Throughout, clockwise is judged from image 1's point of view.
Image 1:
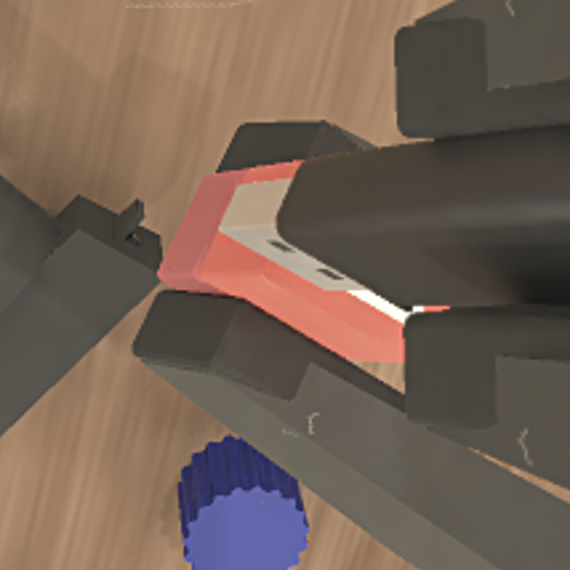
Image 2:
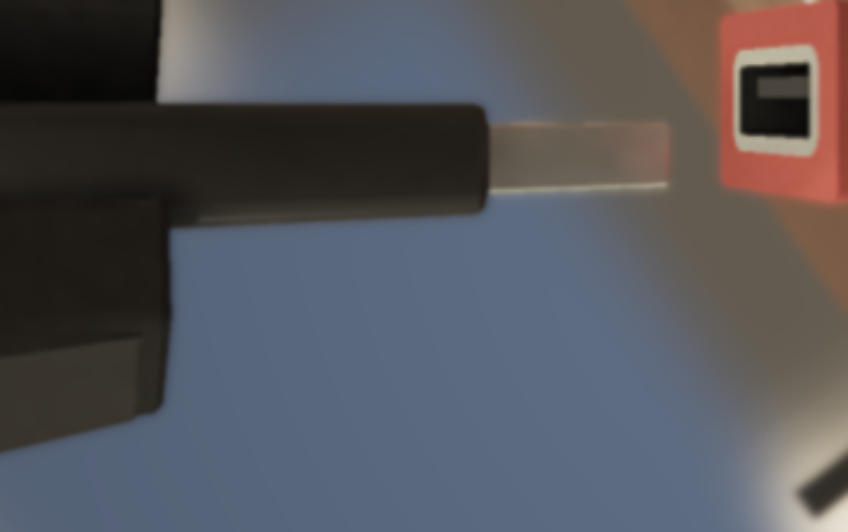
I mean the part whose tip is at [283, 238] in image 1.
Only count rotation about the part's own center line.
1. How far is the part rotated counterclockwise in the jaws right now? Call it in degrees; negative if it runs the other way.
-29
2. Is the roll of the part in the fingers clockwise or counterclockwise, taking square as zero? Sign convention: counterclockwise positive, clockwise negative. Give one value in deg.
-29
